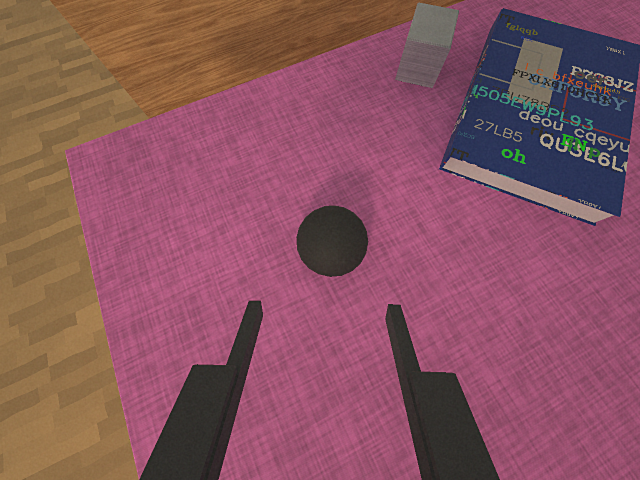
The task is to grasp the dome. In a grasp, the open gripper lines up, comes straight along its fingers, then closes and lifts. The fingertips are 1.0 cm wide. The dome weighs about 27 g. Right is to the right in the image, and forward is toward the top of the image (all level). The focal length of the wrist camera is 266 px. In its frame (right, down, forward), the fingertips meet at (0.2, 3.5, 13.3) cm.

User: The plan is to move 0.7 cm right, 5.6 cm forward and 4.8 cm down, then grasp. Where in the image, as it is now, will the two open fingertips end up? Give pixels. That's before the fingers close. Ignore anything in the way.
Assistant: (290, 234) and (375, 236)

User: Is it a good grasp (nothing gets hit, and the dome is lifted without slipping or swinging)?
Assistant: Yes.

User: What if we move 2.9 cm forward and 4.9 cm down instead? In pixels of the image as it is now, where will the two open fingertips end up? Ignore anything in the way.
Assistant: (280, 270) and (367, 272)

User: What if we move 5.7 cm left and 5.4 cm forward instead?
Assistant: (169, 209) and (278, 211)

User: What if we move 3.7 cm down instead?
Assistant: (275, 311) and (373, 314)
